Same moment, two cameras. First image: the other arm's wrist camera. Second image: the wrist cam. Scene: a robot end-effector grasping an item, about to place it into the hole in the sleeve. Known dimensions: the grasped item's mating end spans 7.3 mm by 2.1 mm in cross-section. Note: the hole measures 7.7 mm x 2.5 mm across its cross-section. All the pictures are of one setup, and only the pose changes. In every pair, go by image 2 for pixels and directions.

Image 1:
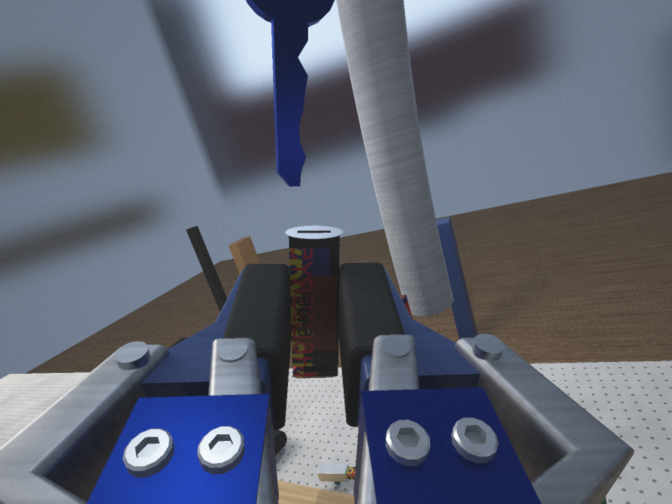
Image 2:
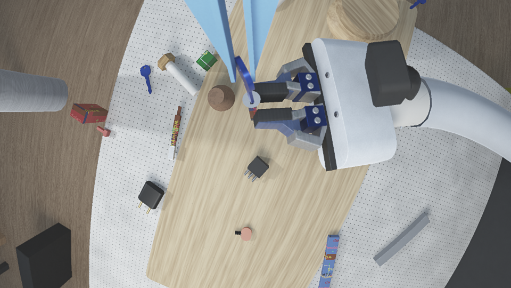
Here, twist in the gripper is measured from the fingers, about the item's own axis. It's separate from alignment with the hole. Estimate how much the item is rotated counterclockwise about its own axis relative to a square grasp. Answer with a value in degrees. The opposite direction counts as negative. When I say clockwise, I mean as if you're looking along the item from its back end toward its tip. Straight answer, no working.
26
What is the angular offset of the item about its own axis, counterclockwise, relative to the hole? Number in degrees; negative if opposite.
19
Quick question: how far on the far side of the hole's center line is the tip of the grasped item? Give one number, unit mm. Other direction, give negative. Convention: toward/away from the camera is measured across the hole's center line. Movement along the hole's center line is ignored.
-4.4

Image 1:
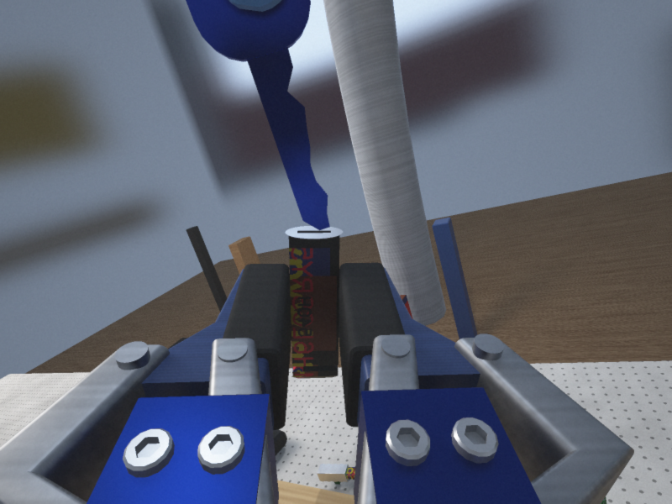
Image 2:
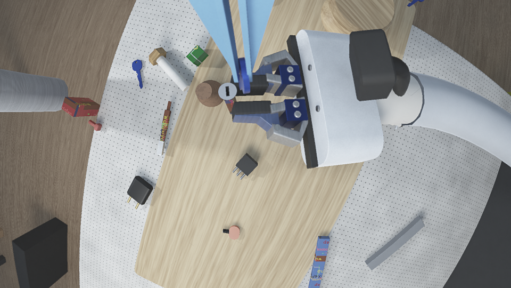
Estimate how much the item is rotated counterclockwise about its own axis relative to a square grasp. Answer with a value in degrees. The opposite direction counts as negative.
9
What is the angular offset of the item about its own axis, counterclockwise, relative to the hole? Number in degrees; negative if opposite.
4
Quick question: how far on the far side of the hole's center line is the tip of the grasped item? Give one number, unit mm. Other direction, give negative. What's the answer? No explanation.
0.2

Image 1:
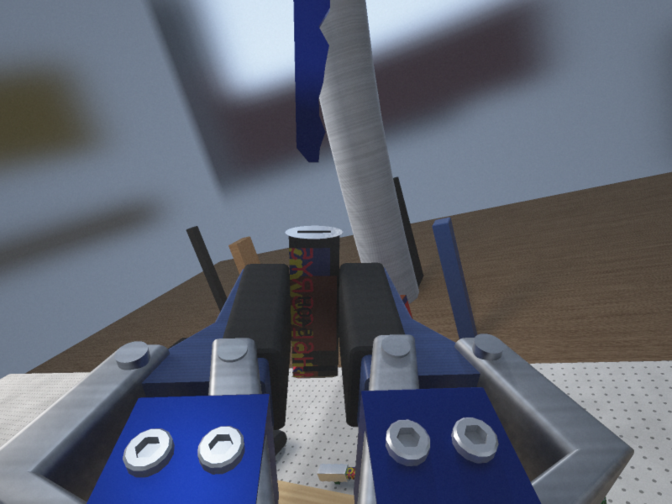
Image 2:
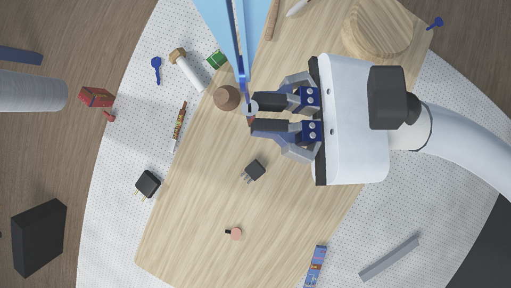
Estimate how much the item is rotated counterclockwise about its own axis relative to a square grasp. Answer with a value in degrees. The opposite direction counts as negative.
0
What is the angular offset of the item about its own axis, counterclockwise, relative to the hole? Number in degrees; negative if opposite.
0
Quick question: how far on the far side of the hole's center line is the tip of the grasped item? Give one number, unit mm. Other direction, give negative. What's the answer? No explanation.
0.0

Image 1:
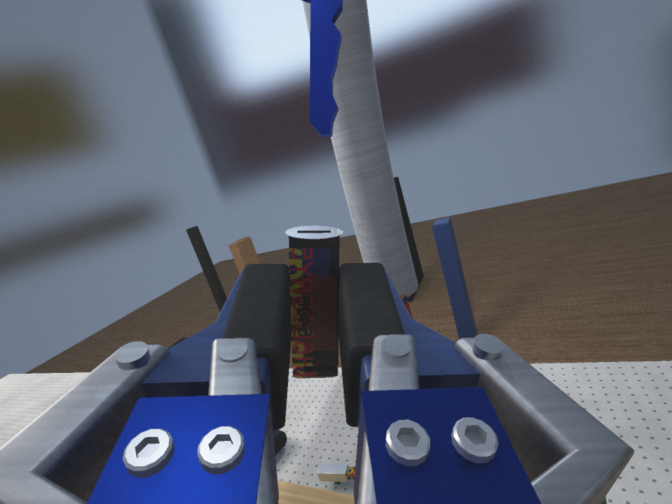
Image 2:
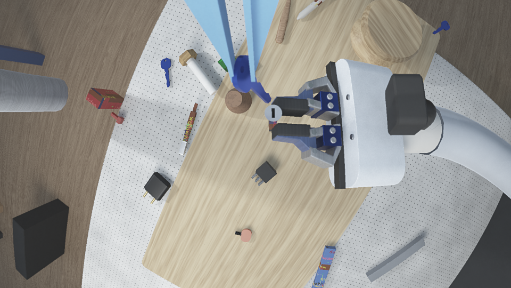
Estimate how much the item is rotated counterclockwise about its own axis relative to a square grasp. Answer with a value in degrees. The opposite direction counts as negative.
-16
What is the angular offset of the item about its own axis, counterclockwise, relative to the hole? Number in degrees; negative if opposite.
-16
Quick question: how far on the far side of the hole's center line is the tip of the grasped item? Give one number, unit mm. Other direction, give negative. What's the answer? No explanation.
2.6

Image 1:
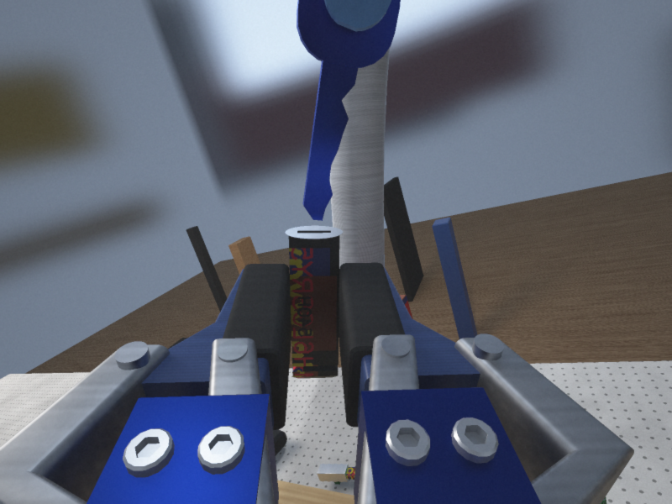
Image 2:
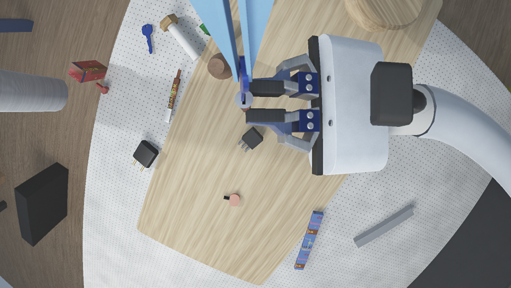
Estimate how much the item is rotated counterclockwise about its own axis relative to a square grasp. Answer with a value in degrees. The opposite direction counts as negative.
8
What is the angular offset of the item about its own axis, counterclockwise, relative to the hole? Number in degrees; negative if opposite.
8
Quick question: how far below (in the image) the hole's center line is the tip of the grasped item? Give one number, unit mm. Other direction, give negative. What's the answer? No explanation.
-0.7
